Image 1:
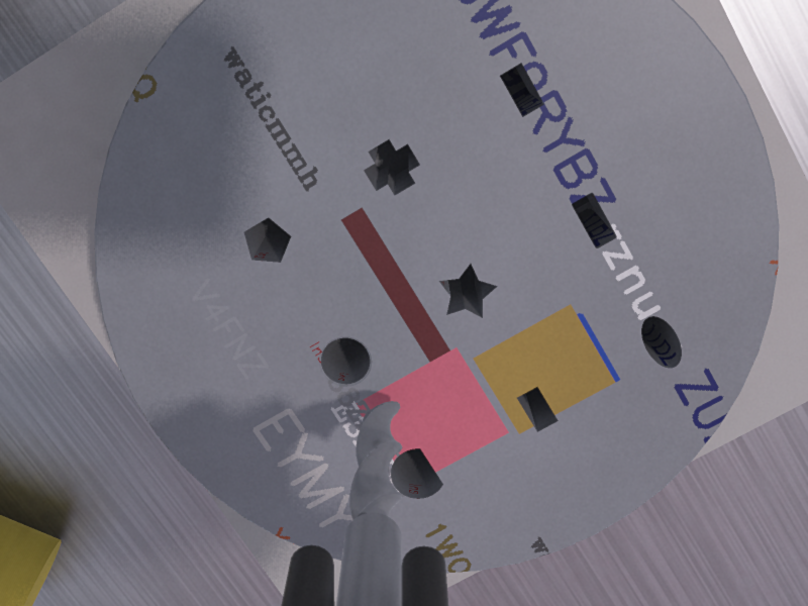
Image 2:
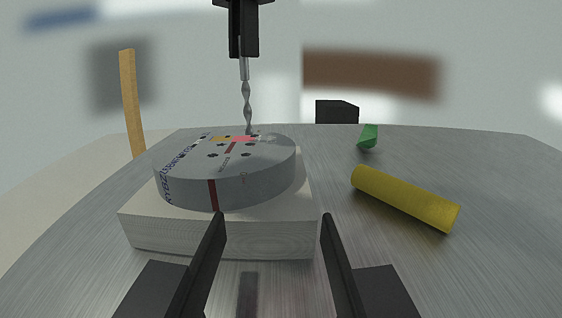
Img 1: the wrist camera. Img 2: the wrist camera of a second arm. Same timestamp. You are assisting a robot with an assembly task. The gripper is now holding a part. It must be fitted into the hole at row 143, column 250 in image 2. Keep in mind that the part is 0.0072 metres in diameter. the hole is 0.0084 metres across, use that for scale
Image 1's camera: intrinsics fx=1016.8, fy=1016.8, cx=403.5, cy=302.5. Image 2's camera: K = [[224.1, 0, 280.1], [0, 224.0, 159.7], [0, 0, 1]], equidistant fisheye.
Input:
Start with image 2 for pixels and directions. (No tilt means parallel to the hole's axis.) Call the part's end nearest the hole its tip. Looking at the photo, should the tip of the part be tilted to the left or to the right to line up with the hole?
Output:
To the left.
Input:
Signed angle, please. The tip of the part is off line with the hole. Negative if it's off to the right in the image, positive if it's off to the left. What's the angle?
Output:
-2°
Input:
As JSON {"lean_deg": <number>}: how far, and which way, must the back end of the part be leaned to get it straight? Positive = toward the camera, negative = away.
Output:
{"lean_deg": -2}
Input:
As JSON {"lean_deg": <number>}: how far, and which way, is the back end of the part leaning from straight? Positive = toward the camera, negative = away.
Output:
{"lean_deg": 2}
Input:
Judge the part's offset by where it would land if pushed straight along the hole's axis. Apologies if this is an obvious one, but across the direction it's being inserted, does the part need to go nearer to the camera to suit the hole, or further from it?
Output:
nearer
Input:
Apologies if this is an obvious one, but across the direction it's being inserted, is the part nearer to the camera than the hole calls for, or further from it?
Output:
further
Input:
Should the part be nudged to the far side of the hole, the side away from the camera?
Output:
No
